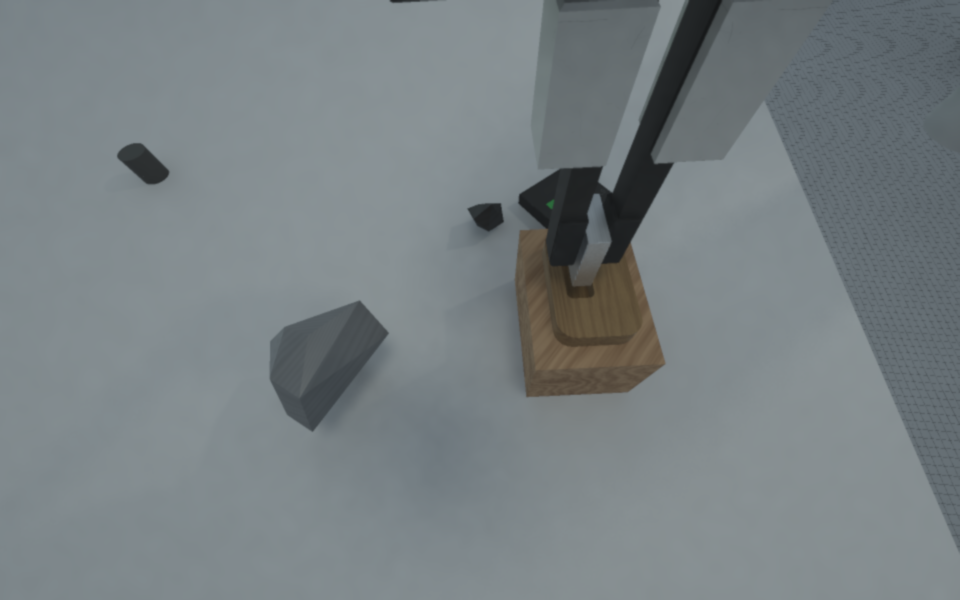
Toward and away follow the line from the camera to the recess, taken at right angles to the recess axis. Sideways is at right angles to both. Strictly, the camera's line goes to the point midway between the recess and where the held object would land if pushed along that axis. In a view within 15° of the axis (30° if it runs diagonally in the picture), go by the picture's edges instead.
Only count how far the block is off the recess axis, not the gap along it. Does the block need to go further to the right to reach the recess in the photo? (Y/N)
Y
